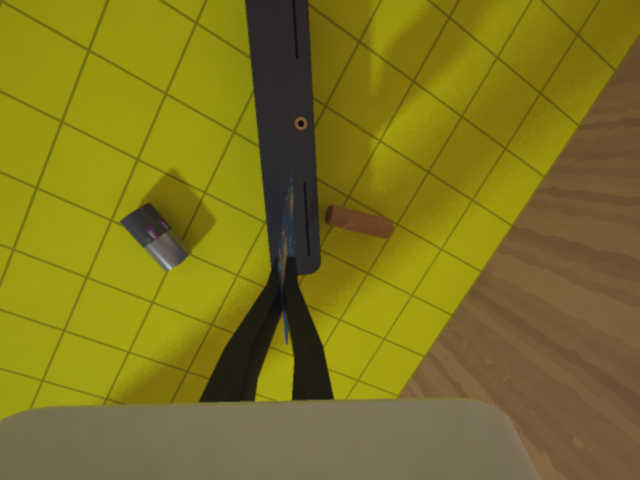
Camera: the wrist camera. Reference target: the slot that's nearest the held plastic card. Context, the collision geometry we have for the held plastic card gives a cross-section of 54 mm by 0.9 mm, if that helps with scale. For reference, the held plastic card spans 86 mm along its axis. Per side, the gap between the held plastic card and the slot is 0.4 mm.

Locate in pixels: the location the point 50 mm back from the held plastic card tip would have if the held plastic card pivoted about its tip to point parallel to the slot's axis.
(300, 225)
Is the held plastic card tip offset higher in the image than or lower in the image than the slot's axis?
higher
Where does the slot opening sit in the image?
(306, 220)
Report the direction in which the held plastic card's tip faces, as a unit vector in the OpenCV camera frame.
[-0.02, -0.55, 0.84]
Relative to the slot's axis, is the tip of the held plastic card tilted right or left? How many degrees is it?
right, 7.3°
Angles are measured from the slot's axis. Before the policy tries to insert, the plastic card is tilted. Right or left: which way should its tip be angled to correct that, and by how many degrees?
Left, 7.3 degrees
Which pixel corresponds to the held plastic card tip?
(293, 209)
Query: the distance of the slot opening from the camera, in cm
22.0 cm
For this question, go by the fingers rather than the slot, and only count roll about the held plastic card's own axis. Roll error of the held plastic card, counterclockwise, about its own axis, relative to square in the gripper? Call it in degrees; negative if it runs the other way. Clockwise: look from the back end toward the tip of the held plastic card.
0.0
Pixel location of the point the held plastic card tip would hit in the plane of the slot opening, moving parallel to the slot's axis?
(291, 205)
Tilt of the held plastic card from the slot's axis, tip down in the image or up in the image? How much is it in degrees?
up, 18.0°
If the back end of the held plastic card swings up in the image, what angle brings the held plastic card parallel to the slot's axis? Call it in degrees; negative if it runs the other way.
18.0
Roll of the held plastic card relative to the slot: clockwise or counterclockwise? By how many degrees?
clockwise, 1.0°
